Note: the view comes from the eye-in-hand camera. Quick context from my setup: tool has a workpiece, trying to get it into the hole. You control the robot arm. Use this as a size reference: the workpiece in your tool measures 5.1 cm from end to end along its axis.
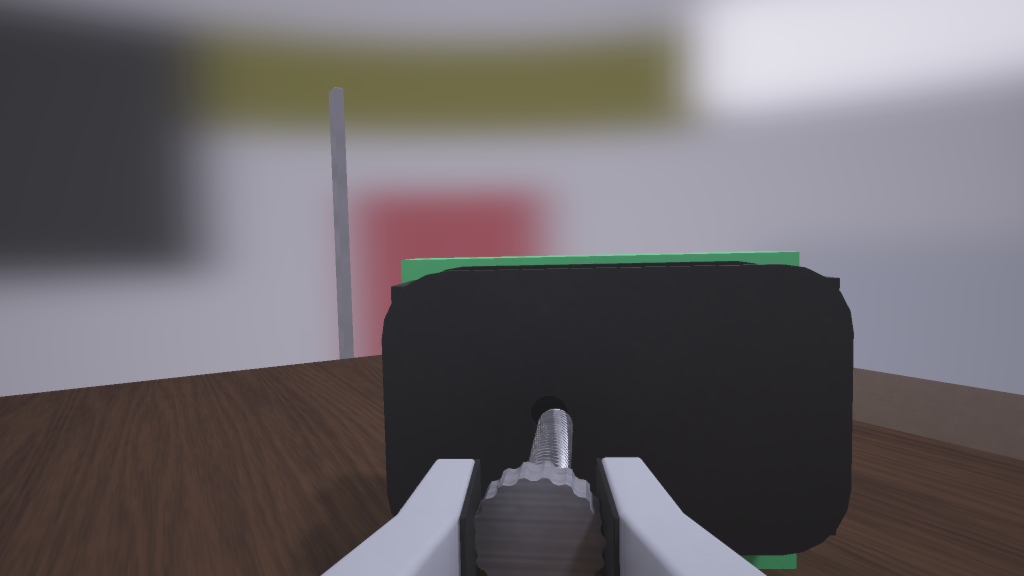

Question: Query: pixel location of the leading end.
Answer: x=555, y=425
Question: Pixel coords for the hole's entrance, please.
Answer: x=549, y=414
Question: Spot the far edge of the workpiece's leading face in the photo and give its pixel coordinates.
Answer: x=557, y=441
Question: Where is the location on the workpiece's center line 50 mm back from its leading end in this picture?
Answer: x=538, y=539
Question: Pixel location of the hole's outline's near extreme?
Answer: x=547, y=396
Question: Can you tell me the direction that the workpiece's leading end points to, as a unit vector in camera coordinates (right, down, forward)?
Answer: [0.12, -0.10, 0.99]
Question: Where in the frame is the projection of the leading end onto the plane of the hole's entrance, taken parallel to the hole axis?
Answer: x=554, y=415
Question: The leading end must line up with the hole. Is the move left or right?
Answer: left
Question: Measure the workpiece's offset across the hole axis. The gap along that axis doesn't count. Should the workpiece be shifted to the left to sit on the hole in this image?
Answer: Yes
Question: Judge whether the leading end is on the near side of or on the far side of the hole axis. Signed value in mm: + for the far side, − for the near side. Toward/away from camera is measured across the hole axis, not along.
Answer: 0.5
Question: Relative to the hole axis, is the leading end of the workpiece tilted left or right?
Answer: right
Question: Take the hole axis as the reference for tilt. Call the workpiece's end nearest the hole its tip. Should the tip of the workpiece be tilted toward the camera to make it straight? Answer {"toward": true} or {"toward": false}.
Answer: {"toward": false}
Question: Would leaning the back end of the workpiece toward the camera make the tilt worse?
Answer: No
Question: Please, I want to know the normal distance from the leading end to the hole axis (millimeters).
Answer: 1.3 mm
